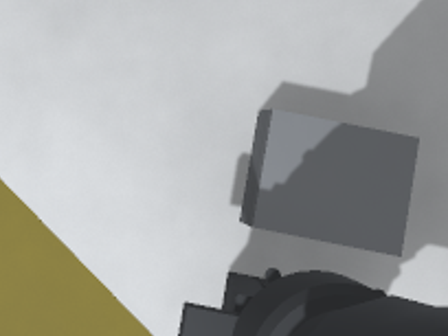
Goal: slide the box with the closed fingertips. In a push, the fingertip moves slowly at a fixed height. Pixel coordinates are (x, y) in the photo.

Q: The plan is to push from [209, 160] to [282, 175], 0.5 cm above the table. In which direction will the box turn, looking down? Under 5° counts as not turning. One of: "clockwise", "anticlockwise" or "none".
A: none
